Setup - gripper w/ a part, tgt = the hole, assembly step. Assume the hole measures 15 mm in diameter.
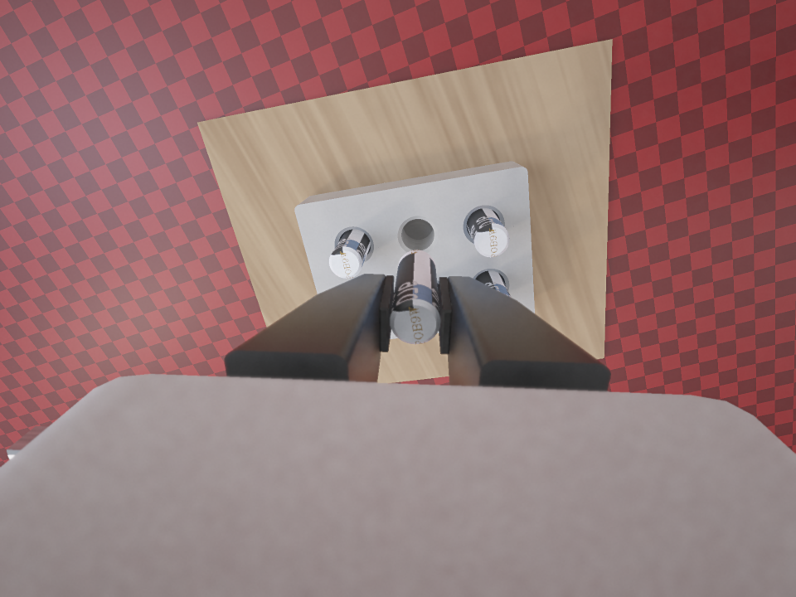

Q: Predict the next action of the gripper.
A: It's lined up and straight, so slide it straight in.

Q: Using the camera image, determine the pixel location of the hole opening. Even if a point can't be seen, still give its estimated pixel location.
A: (417, 236)

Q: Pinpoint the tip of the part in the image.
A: (416, 267)

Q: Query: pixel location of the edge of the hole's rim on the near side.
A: (418, 219)

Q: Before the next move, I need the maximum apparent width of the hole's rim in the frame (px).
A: 33 px

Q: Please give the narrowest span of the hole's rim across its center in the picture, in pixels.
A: 32 px

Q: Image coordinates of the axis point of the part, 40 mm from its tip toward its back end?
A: (415, 316)

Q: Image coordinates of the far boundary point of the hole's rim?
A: (417, 252)

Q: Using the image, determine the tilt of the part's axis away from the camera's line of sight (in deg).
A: 20 degrees

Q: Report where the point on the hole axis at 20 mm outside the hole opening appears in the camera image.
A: (417, 249)

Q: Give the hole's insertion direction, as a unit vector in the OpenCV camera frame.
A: [0.05, -0.41, 0.91]

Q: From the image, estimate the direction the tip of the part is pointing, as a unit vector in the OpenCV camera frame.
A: [0.05, -0.41, 0.91]

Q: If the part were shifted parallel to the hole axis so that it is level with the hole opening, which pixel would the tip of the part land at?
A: (417, 237)
